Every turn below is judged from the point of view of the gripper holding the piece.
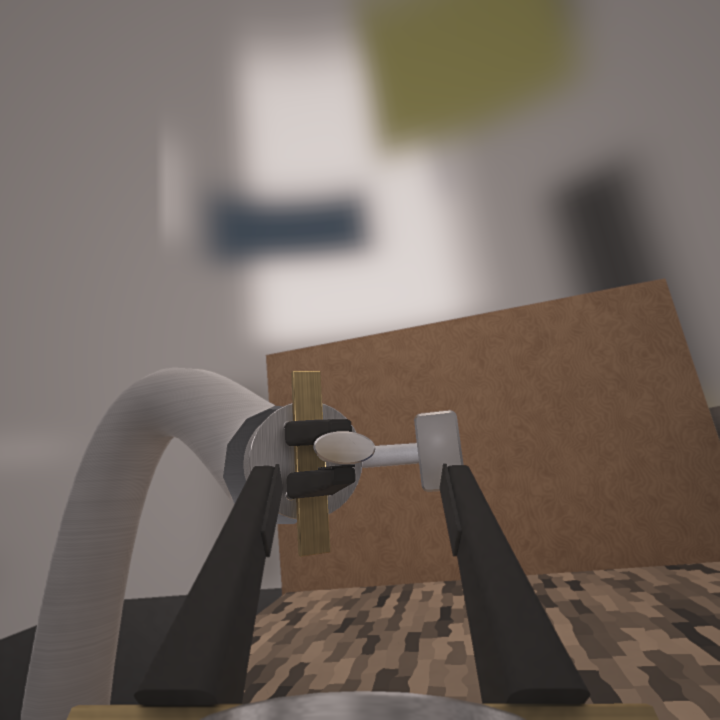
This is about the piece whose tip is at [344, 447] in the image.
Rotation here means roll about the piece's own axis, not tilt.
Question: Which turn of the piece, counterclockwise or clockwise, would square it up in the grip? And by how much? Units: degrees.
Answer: clockwise, 7 degrees

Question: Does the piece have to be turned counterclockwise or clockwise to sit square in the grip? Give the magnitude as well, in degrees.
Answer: clockwise, 7 degrees

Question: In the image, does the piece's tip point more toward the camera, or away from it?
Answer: toward
